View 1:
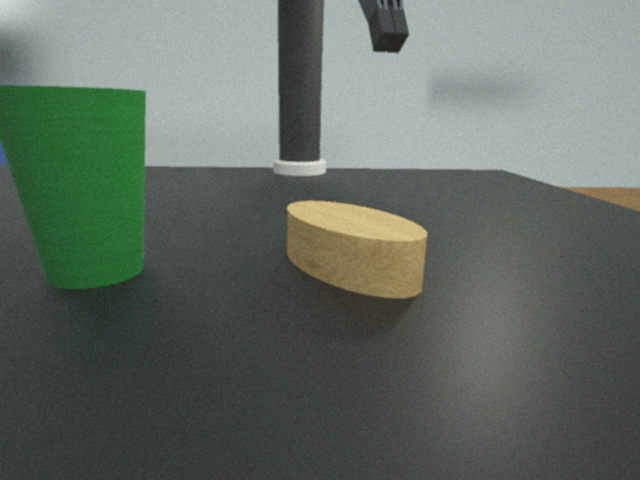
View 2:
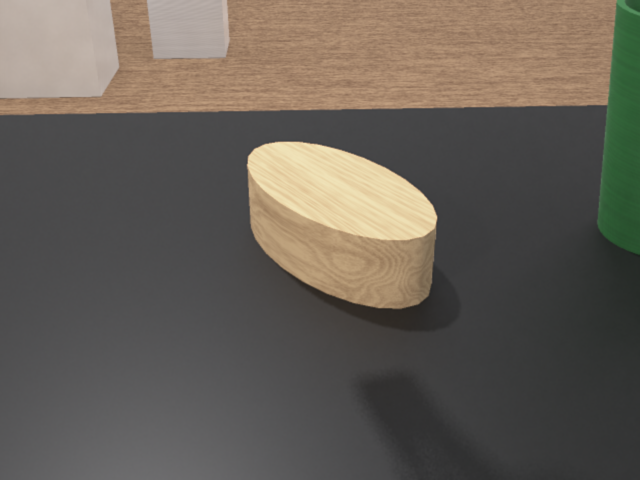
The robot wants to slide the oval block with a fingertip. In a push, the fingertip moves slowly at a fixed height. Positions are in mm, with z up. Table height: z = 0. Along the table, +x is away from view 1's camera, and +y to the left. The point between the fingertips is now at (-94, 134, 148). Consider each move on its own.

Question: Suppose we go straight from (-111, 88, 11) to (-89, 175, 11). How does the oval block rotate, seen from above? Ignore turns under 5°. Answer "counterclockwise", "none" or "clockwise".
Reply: counterclockwise

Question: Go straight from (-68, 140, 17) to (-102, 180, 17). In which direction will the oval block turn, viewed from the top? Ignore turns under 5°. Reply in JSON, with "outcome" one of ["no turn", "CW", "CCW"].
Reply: {"outcome": "CCW"}

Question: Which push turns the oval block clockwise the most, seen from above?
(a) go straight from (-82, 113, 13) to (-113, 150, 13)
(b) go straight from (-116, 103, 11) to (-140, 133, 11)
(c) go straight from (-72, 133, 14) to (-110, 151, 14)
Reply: (b)
